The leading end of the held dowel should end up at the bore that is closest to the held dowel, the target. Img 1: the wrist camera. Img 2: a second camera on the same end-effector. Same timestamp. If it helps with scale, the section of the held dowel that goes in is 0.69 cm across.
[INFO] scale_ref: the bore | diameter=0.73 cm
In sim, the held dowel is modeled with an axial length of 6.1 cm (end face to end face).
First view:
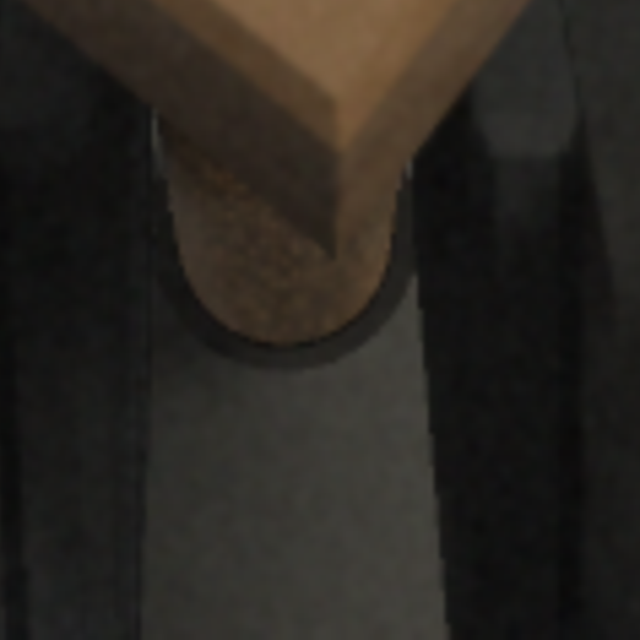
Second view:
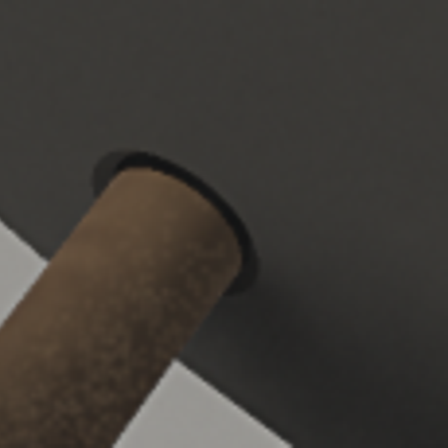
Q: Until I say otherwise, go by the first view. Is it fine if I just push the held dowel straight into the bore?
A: Yes. It's lined up and straight, so push it straight in.
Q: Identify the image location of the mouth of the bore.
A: [284, 226]
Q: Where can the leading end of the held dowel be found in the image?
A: [284, 230]
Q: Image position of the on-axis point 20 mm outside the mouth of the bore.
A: [281, 88]
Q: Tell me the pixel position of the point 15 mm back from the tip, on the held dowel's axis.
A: [282, 133]
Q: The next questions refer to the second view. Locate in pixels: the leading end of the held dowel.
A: [174, 226]
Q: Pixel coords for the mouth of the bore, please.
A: [173, 223]
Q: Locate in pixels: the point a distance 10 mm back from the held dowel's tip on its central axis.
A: [62, 376]
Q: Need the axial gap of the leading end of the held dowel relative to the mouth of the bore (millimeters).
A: 0.2
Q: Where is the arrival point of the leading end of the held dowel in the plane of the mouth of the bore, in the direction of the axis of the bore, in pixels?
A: [176, 223]
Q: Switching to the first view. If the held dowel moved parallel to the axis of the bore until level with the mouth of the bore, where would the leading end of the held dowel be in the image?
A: [284, 231]
